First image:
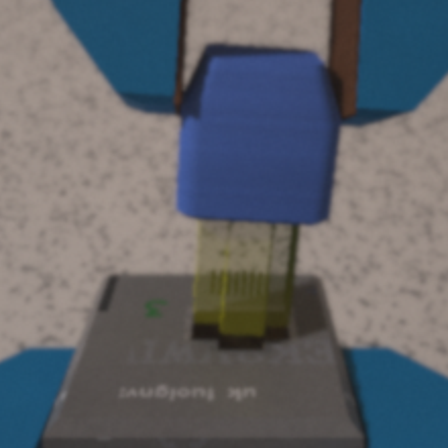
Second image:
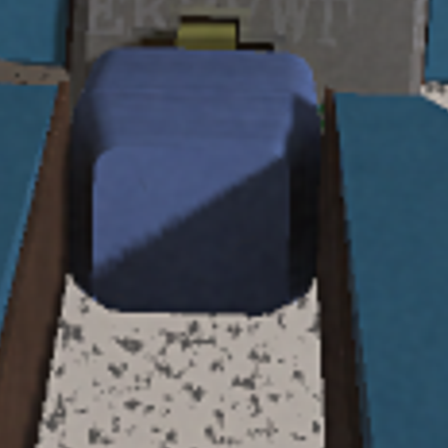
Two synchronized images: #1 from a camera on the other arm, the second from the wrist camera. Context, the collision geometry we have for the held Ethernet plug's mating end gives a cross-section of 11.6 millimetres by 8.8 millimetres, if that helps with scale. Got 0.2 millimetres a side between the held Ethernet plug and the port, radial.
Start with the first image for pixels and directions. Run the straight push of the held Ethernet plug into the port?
No. Swing the held Ethernet plug's tail end 4° left, pivoting on its tip. Roll it 2° clockwise, as seen from its tail end. Then guide it straight in.
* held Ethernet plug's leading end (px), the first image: (240, 312)
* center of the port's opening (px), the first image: (240, 324)
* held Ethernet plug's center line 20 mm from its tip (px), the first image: (253, 159)
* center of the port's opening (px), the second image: (205, 78)
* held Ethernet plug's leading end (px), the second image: (206, 85)
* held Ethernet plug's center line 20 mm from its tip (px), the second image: (198, 164)
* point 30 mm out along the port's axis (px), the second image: (224, 207)
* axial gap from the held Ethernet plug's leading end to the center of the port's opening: 0.18 cm
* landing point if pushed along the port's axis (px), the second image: (205, 79)
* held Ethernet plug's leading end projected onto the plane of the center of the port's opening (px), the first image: (240, 324)
